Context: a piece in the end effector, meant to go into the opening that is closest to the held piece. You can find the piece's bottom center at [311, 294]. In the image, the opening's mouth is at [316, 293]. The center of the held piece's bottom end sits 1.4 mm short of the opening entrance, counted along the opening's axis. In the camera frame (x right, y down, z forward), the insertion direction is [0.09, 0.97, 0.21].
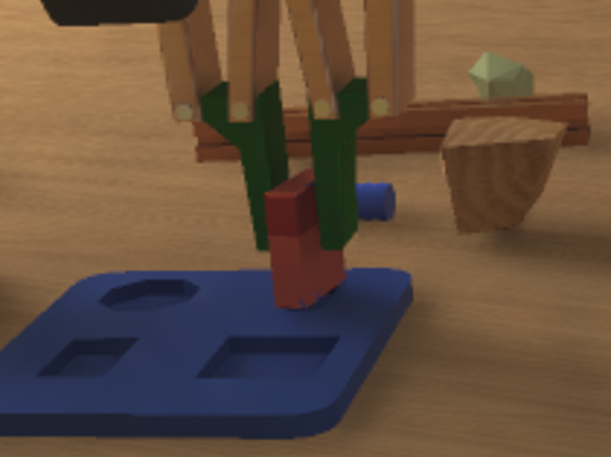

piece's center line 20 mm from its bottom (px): [304, 221]
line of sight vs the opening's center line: 72°
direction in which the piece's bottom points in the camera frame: [0.09, 0.97, 0.21]
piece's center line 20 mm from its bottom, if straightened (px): [304, 221]
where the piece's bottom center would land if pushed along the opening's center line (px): [312, 299]
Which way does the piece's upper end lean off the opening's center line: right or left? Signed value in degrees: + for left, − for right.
0
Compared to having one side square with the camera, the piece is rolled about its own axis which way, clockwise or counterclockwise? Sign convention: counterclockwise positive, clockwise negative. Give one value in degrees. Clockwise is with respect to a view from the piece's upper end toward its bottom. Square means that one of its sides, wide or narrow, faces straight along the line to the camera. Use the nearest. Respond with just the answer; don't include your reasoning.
-28
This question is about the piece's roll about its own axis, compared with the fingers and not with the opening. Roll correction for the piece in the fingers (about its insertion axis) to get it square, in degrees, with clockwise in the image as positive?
-11°
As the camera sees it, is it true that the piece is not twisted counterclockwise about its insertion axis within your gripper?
Yes
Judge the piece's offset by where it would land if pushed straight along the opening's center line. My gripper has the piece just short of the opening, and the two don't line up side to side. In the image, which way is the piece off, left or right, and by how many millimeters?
Left, 1.4 mm
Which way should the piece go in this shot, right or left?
It should go right.
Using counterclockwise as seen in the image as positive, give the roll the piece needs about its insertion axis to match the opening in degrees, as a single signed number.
12
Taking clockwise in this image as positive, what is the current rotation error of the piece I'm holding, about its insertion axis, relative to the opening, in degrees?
+12°
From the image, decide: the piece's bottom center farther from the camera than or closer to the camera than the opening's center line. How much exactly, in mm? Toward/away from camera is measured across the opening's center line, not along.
Can't tell exactly from this view: probably between 11.0 mm closer and 0.0 mm. A closer look or another angle would help.
